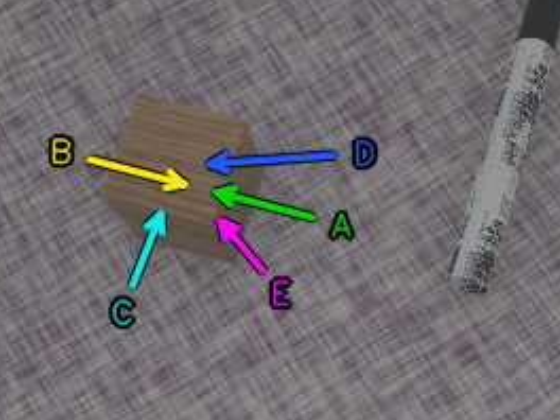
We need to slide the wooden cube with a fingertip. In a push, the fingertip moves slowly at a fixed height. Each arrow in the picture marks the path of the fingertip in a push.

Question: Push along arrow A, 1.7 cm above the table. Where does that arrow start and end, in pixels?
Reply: From (313, 217) to (216, 192)

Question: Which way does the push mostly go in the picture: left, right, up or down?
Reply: left

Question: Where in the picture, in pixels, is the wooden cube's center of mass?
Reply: (189, 183)

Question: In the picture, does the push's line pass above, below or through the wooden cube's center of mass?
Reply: Through it

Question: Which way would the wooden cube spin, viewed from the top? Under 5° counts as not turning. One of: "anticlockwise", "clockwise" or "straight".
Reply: straight
